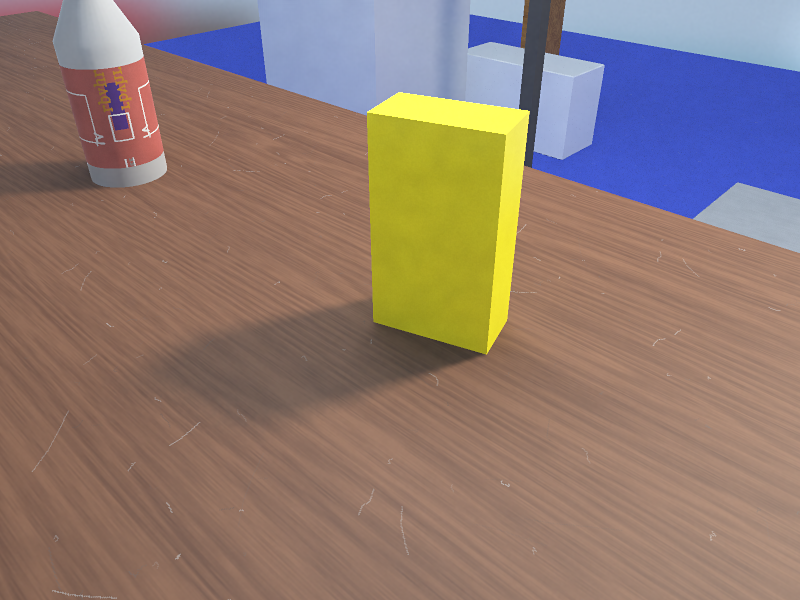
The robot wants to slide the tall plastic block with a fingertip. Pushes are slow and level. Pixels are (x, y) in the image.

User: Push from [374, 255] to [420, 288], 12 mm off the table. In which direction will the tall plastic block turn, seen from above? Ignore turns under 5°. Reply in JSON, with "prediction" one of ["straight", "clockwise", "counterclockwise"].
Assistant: {"prediction": "straight"}

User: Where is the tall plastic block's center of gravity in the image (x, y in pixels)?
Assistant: [443, 226]
